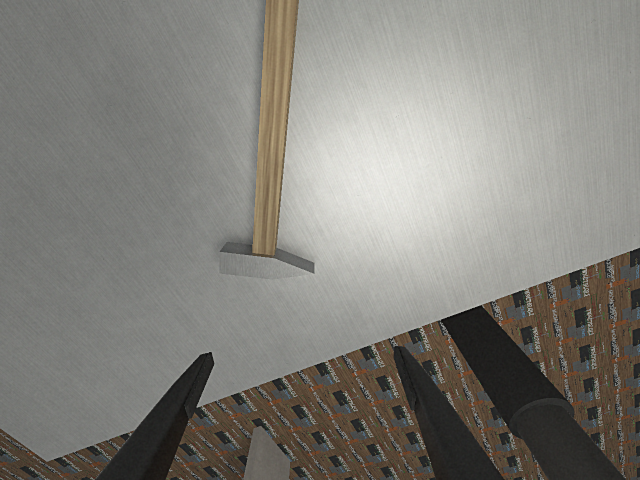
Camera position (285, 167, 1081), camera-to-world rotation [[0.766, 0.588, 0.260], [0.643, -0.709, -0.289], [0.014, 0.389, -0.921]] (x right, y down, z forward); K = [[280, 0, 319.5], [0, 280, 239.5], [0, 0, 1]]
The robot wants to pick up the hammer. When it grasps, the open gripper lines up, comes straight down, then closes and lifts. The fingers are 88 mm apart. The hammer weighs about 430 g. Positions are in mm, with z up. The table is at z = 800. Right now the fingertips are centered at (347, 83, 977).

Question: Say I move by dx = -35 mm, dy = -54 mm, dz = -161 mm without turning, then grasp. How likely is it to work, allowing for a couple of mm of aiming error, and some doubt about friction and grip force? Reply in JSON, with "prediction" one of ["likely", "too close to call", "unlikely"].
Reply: {"prediction": "likely"}

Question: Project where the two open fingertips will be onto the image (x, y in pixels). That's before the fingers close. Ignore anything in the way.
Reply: (208, 251) and (293, 248)
